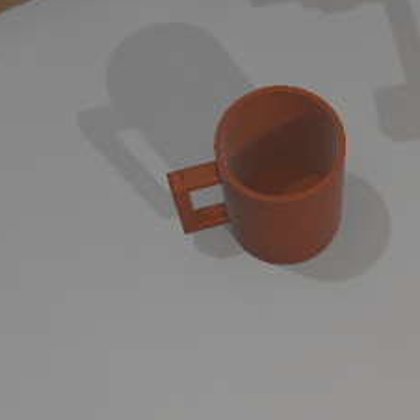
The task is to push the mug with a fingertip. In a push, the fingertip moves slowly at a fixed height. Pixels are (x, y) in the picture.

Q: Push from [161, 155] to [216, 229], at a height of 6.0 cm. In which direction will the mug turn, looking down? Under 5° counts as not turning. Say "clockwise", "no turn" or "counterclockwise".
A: counterclockwise
